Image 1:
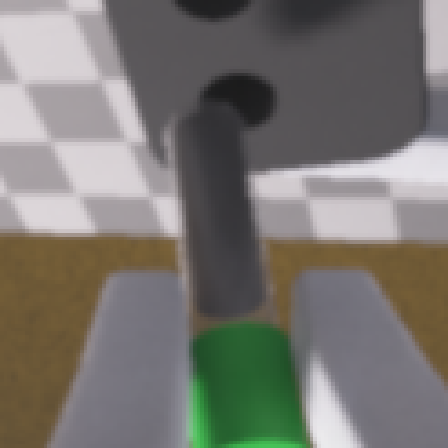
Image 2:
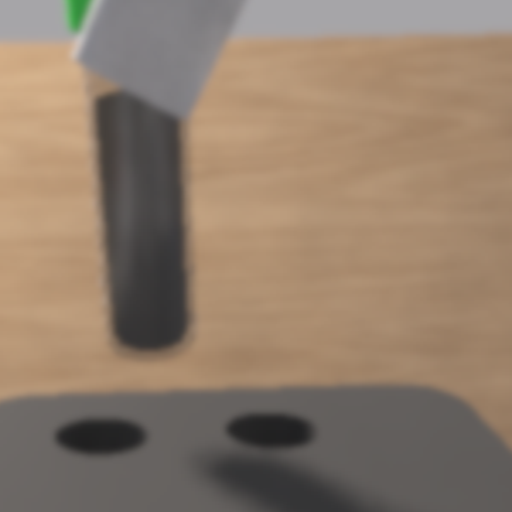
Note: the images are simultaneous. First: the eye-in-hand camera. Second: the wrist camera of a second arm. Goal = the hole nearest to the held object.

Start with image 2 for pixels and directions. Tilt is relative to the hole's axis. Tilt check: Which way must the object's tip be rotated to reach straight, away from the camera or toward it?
The tip must be rotated 7° toward the camera.
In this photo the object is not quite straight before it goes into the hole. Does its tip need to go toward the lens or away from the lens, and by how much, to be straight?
Toward the lens, 7°
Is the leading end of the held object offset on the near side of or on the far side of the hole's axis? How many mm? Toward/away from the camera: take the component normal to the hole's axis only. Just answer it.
3.4 mm to the far side
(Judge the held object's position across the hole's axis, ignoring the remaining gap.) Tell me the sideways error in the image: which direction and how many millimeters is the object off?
Right, 5.2 mm
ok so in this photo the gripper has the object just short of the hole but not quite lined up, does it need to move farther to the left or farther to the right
farther to the left
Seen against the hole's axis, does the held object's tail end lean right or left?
Left
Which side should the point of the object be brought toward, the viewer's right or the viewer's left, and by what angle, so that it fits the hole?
The viewer's left, 4°
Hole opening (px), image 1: x=238, y=102
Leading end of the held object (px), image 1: x=204, y=125
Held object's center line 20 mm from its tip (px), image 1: x=224, y=266
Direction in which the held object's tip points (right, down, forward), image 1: [-0.09, -0.84, 0.54]
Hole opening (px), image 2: x=101, y=435
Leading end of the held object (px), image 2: x=151, y=343
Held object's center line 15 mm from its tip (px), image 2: x=142, y=198
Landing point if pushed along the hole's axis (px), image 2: x=151, y=422
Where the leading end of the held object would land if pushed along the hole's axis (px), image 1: x=206, y=72
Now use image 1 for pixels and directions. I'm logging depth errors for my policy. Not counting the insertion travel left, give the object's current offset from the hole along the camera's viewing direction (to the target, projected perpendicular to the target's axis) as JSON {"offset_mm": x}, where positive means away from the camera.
{"offset_mm": -4.8}
